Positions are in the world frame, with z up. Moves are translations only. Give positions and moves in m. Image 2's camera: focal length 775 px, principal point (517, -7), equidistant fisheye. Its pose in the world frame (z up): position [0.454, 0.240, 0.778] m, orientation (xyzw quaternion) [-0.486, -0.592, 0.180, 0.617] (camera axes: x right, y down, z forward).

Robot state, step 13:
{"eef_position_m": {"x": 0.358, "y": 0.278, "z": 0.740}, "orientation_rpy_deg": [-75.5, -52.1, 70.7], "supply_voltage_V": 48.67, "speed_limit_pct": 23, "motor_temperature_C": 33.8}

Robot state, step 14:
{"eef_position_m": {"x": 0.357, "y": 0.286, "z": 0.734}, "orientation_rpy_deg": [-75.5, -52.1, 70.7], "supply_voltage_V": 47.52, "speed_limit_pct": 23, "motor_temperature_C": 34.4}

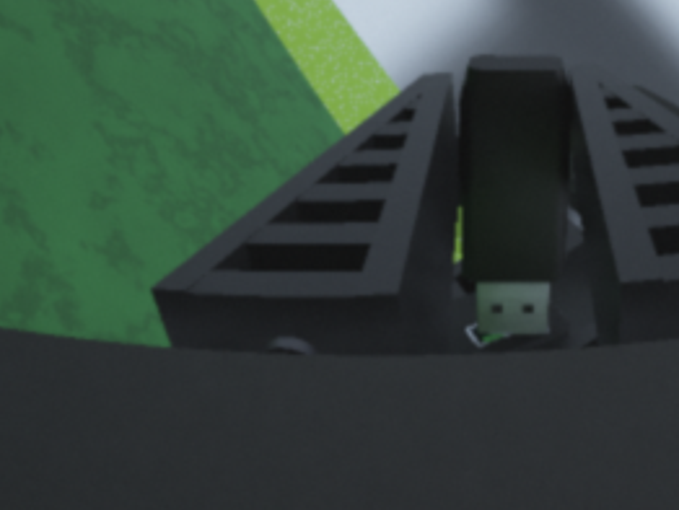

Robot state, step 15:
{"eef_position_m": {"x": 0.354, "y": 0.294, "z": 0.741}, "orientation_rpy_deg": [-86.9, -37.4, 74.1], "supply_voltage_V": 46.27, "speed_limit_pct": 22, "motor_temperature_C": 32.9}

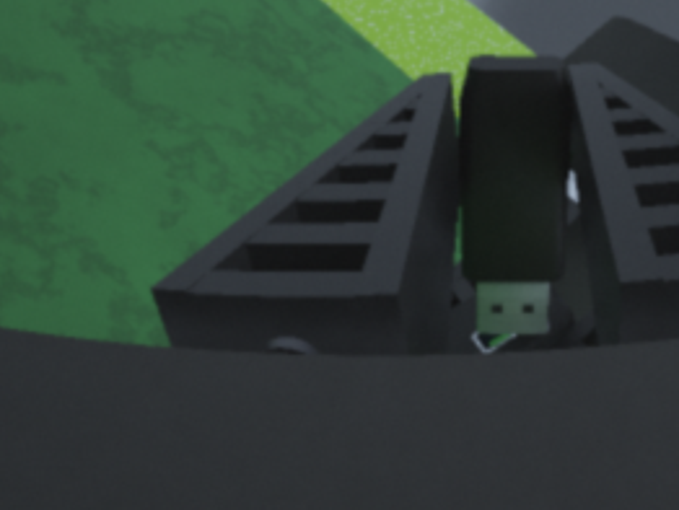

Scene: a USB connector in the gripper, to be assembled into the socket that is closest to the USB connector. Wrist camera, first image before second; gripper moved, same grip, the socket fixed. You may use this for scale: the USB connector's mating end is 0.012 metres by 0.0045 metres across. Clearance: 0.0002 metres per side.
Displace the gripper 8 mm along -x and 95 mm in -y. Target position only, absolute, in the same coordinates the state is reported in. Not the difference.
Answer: {"x": 0.346, "y": 0.199, "z": 0.741}
